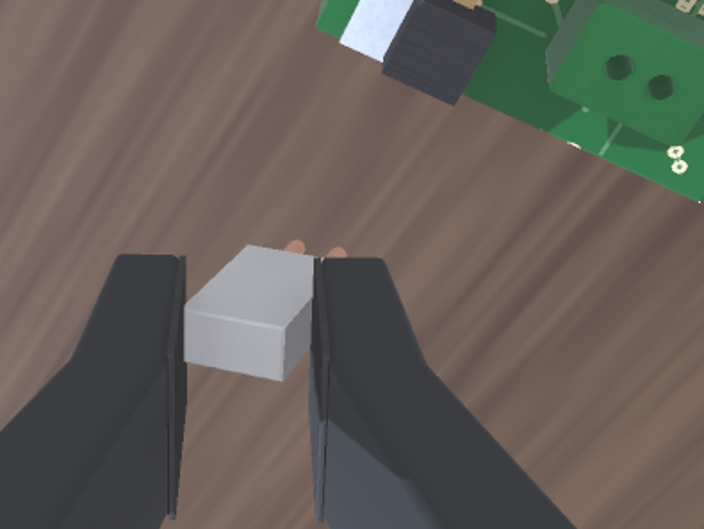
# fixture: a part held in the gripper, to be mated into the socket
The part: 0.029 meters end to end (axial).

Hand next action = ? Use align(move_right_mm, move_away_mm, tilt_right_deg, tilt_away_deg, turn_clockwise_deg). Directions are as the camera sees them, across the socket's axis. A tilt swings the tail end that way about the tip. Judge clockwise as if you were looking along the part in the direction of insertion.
align(35.3, -20.0, 12, 11, 23)
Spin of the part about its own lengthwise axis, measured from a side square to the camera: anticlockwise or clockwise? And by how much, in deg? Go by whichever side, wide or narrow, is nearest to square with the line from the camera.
Anticlockwise, 35.6°
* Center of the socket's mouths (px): [640, 78]
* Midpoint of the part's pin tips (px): [317, 251]
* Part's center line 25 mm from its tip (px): [243, 332]
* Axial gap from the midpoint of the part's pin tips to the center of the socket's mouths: 1 mm
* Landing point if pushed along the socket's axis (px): [318, 246]
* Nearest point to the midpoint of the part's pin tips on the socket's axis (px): [641, 83]
